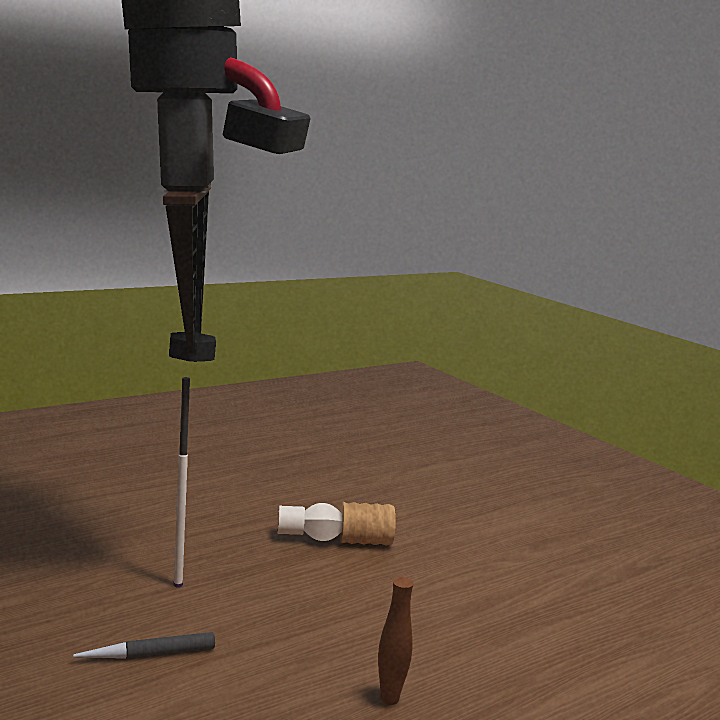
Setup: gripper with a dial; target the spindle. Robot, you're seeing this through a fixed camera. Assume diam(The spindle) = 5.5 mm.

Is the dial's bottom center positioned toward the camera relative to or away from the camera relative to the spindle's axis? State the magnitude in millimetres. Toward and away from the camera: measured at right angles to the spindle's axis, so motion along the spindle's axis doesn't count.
Unclear from this view: somewhere between 9.0 mm toward and 2.0 mm away. I'd look again from closer, or from another side.
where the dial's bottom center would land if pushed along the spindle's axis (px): (190, 379)
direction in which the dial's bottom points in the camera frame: [-0.13, 0.97, 0.22]
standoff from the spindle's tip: 17.5 mm
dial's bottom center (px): (191, 356)
